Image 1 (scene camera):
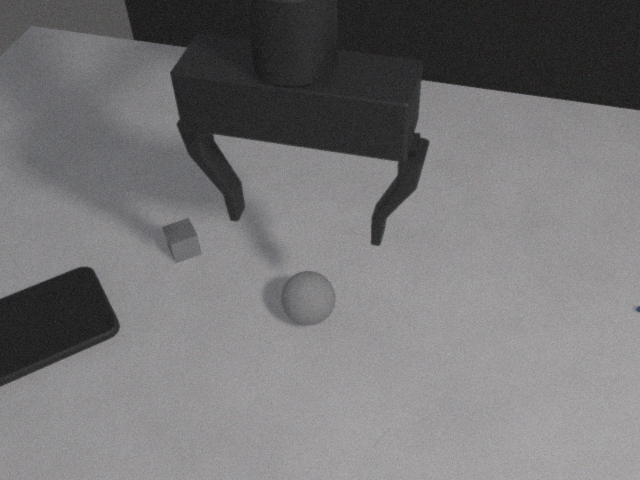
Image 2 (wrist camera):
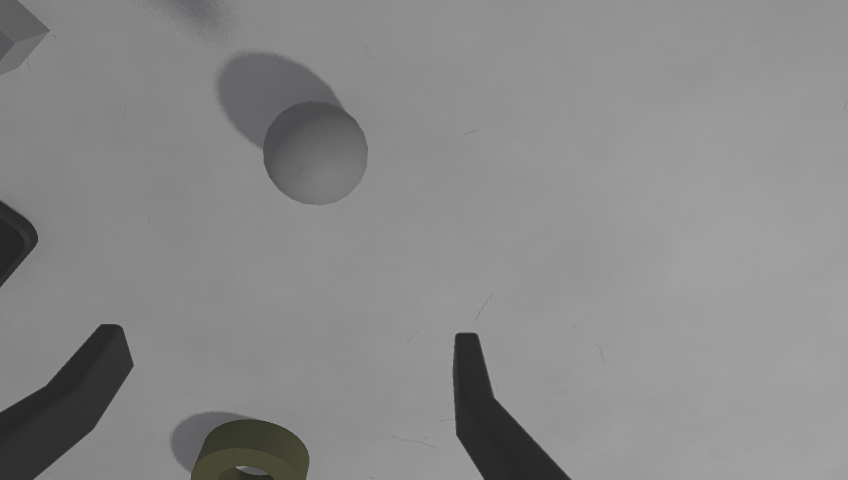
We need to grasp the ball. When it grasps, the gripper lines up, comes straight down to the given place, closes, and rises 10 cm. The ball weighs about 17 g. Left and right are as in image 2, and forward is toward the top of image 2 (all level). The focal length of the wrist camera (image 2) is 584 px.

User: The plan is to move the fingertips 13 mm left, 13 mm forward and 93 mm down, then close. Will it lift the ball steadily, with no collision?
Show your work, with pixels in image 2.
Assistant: Open fingertips: (193, 155) and (408, 160)
Their height above the table: 16 mm
Way in: clear.
The fingers overlap it by 22 mm from their tips.
Width at the pads: 37 mm
Once gripped, the pads press on it head-on.
Weight: about 17 g
Center of mass: (316, 153), 3 mm horizontally from the middle of where it's gripped
The pads can hold that.
Answer: Yes.

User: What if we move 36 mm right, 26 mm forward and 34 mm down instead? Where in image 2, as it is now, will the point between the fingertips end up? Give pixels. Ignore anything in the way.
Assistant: (435, 198)

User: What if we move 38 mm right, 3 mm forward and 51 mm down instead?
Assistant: (438, 237)
